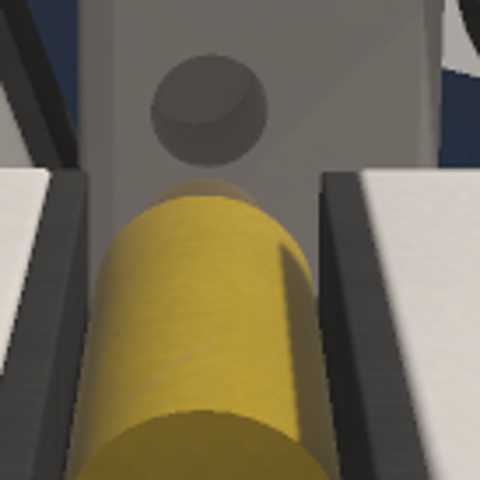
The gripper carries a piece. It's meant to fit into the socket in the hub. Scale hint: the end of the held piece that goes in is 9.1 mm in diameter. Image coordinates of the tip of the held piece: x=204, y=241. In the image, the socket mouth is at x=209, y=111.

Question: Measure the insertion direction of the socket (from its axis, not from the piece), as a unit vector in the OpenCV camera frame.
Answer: [-0.10, -0.23, 0.97]

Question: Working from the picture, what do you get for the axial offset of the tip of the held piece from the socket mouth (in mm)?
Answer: 27

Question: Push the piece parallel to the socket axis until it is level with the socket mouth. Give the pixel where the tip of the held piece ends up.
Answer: x=170, y=116

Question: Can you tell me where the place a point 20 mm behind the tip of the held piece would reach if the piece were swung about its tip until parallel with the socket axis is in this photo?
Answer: x=239, y=369

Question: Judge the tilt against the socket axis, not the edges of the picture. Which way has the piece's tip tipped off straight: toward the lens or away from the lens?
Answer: Away from the lens, by 4°.

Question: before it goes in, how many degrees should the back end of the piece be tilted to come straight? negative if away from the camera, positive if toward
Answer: -4°

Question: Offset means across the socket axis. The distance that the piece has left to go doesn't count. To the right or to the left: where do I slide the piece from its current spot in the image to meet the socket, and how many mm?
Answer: To the right, 3 mm

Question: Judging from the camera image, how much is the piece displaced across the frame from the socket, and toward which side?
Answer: 3 mm toward the left
